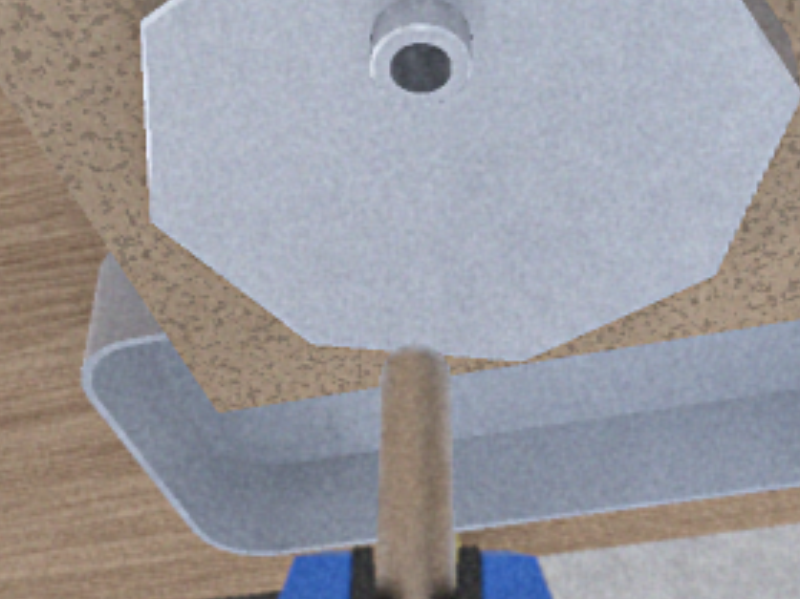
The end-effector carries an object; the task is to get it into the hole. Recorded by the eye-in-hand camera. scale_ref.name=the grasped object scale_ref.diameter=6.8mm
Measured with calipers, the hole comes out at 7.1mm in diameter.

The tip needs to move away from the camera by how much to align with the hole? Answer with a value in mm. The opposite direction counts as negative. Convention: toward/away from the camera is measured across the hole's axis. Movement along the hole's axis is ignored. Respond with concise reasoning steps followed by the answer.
Tip at (415, 351), hole at (420, 68)
Gap along the axis ≈ 40.8 mm
Pushed straight in, it lands at (415, 69)
Its miss has a component of 0.5 px farther from the camera
Scale that way ≈ 7.08 px/mm
Offset = 0.5 / 7.08 = 0.1 mm
Answer: -0.1
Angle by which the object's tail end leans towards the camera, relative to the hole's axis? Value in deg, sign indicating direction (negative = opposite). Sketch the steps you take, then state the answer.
If it were straight, the object would be seen about 52° from end-on
It's seen about 52° from end-on
Its tail end leans 52 - 52 = 0°
Answer: 0
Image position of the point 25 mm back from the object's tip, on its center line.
(415, 579)
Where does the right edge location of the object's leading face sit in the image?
(431, 351)
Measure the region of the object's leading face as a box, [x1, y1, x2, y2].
[400, 341, 431, 360]
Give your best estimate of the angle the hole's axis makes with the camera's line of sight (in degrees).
40°
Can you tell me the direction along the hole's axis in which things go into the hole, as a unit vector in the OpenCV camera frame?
[0.00, -0.84, 0.55]
